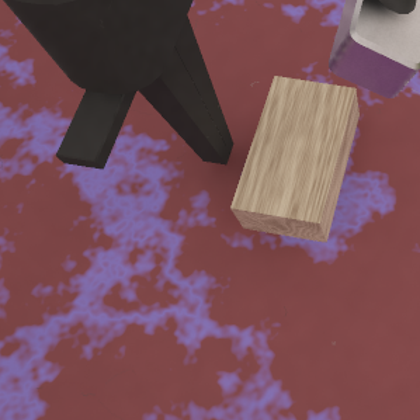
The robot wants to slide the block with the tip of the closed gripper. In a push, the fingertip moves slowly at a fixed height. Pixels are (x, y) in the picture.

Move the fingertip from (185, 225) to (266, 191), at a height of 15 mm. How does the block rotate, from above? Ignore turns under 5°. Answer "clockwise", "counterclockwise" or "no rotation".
counterclockwise
